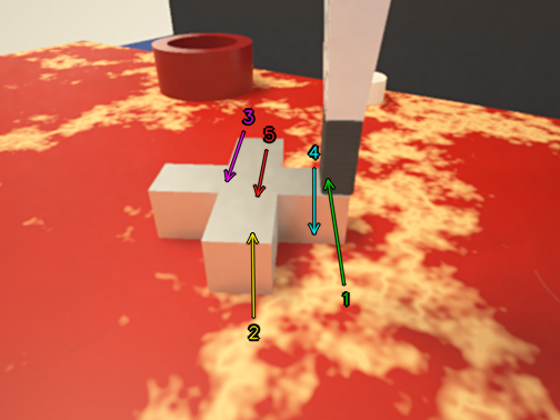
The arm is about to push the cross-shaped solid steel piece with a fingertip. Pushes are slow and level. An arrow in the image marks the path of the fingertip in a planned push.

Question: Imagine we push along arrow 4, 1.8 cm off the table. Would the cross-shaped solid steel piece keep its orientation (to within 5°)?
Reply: No

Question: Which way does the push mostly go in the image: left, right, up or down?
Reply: down
